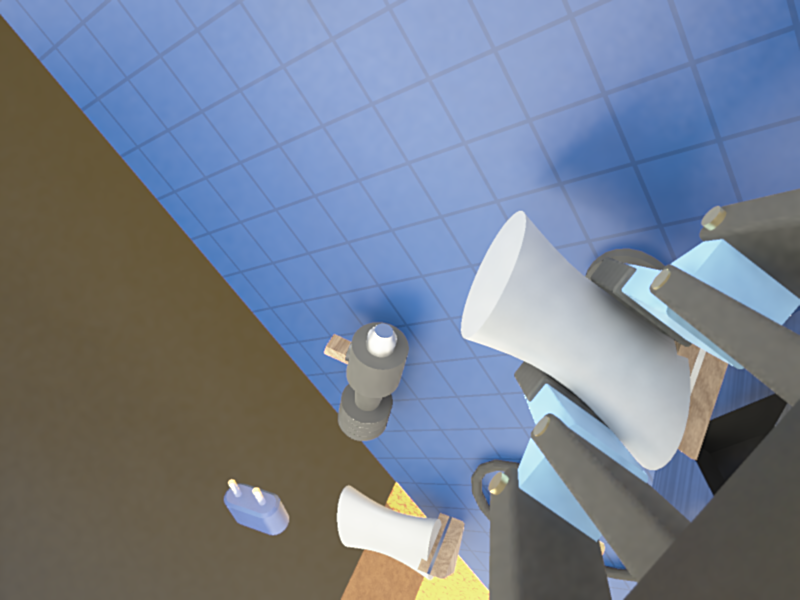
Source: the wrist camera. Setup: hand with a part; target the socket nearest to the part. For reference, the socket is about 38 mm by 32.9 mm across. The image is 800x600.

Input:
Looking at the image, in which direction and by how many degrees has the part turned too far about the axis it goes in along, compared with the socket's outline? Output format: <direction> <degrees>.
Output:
counterclockwise 17
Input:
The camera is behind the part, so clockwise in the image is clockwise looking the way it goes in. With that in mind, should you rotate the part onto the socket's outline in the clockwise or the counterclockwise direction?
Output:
Rotate it in the clockwise direction.
